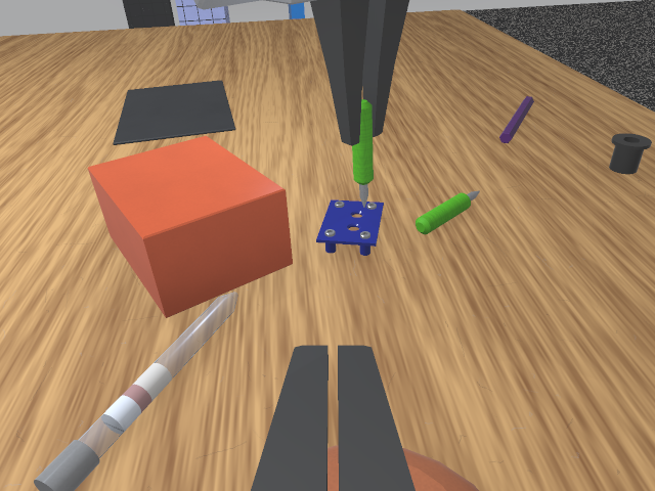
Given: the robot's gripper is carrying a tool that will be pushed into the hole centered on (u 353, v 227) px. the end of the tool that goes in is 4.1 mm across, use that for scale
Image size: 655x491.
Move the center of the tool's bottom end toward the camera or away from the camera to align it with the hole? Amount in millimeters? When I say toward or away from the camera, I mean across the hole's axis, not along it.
toward, 8.2 mm
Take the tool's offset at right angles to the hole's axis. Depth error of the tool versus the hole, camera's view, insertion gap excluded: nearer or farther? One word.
farther
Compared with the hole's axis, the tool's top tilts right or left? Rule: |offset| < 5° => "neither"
neither
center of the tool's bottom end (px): (364, 207)
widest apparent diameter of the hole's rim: 11 px
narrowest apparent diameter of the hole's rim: 6 px
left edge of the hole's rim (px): (348, 227)
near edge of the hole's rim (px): (353, 230)
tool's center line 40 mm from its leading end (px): (361, 126)
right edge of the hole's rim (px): (359, 227)
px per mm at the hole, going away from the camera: 1.1
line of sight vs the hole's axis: 58.5°
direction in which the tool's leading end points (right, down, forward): [0.06, 0.84, 0.54]
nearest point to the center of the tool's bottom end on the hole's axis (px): (353, 216)
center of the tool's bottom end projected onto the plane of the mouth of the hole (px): (364, 218)
